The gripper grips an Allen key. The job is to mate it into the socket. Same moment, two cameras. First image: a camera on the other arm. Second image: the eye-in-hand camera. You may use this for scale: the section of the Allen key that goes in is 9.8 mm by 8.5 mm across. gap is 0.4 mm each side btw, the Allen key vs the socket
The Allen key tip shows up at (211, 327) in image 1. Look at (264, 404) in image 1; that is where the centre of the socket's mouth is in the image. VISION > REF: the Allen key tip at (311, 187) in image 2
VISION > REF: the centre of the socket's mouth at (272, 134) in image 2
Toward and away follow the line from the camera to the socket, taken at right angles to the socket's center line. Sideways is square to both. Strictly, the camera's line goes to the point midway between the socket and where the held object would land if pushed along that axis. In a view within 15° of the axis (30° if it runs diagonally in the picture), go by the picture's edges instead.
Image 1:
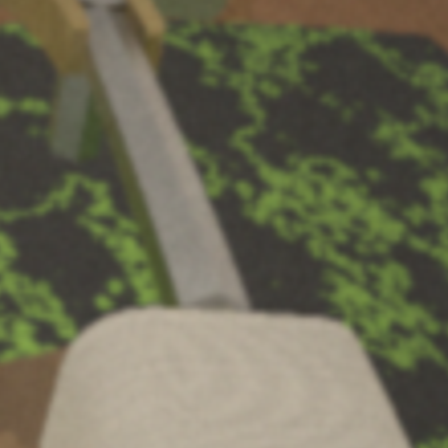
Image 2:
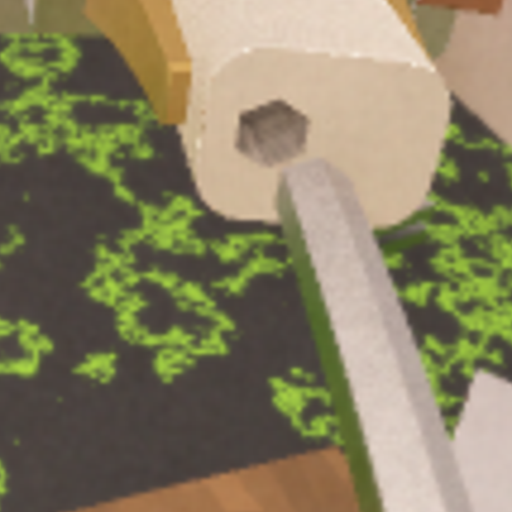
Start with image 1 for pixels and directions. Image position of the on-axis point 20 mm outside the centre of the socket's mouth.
(212, 281)
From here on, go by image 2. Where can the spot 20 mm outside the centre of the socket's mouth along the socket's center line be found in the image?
(307, 220)
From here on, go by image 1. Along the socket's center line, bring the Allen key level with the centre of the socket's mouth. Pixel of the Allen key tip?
(242, 406)
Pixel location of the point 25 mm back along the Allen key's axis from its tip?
(165, 194)
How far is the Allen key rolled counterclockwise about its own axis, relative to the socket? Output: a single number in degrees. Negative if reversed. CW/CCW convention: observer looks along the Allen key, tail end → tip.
-1
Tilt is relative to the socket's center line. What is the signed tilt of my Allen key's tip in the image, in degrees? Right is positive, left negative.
-3°
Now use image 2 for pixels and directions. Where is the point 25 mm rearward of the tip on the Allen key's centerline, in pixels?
(353, 309)
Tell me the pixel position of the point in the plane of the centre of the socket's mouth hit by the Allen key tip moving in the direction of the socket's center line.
(289, 138)
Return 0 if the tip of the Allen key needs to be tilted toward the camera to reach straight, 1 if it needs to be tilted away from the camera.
0
